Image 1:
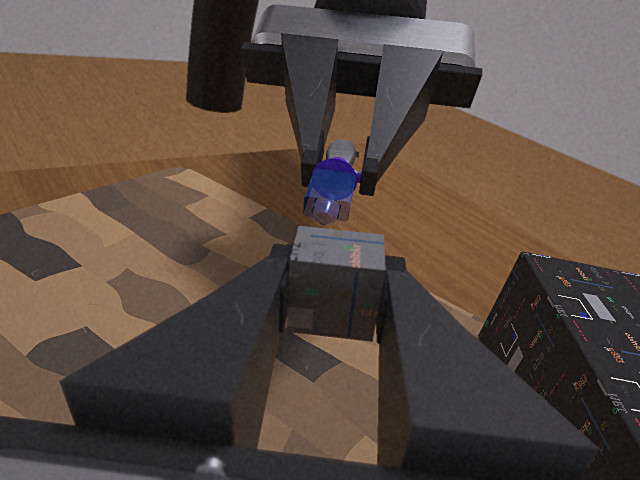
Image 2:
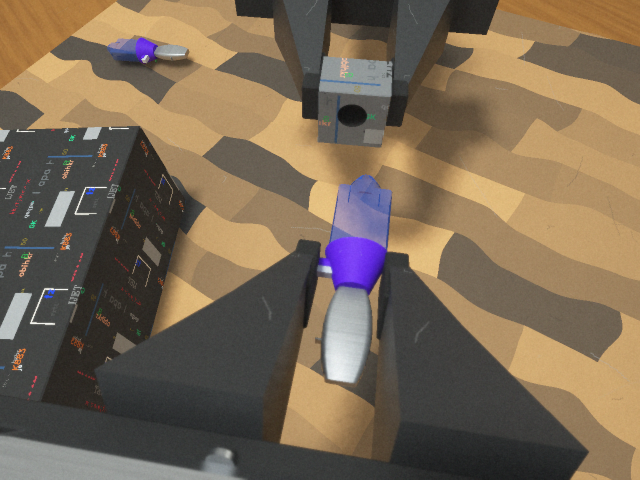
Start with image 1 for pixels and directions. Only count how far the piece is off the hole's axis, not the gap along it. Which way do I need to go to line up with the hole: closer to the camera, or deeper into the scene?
Closer to the camera.

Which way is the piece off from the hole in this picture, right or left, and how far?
Left, 7 mm

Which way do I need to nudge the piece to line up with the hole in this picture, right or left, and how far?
Right, 7 mm

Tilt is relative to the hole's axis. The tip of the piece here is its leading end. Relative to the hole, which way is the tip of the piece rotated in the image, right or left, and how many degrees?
Left, 3 degrees

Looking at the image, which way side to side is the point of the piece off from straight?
Left

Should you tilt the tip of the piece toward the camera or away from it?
toward

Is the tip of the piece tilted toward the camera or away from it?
away

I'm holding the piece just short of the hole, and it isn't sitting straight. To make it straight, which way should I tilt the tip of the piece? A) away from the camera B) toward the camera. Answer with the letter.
B
